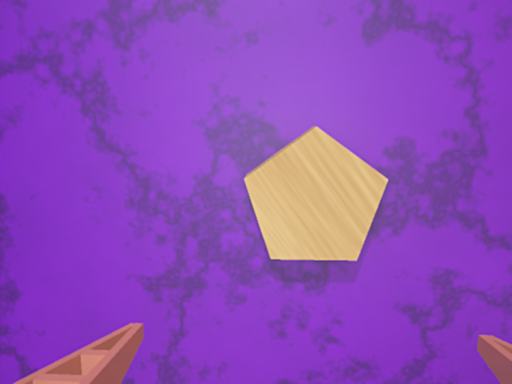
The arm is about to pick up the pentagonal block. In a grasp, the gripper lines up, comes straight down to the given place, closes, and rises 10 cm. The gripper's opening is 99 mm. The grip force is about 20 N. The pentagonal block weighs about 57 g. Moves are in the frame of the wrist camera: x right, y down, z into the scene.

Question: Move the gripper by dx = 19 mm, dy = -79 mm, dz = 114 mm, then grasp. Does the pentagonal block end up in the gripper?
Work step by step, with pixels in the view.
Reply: Open fingertips: (231, 130) and (399, 132)
Their height above the table: 11 mm
Way in: clear.
The fingers overlap it by 11 mm from their tips.
They meet a corner or a slope.
That's too steep for friction to hold.
Answer: No.
